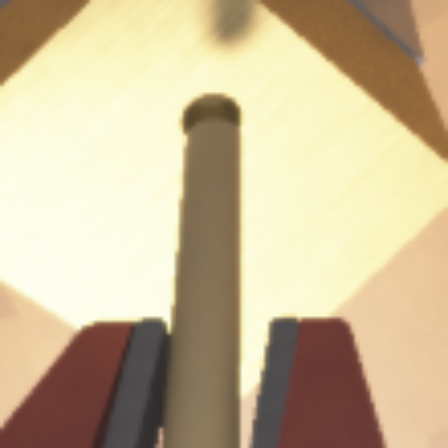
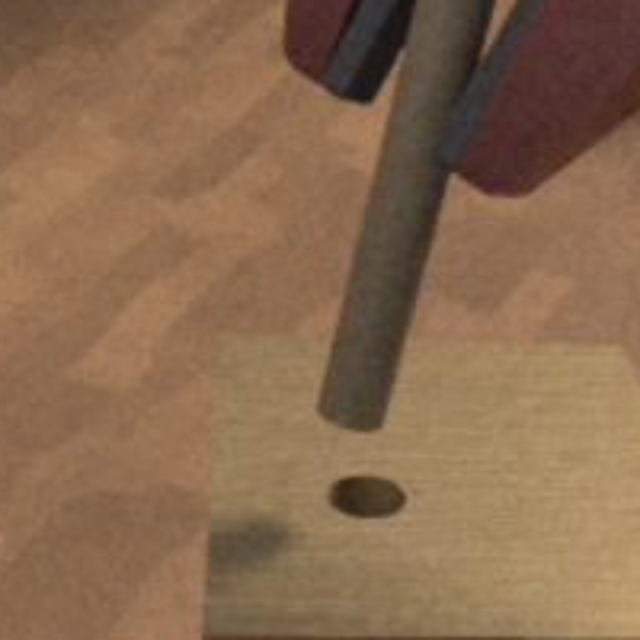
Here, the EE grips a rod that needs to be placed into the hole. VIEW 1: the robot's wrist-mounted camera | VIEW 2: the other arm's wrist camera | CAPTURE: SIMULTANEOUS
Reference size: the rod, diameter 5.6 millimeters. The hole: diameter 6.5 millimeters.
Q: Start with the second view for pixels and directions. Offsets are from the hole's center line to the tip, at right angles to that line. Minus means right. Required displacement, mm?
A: -1.8 mm

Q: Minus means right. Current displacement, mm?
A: 1.8 mm

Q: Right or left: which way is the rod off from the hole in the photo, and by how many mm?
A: Left, 1.8 mm

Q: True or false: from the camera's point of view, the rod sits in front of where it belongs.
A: True

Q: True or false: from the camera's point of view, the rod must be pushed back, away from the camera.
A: True

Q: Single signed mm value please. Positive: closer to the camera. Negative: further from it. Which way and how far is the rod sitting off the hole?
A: 2.1

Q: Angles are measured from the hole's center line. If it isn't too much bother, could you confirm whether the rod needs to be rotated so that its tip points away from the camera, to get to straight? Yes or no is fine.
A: Yes

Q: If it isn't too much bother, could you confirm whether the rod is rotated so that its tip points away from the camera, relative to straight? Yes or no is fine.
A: No

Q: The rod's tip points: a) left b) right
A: a
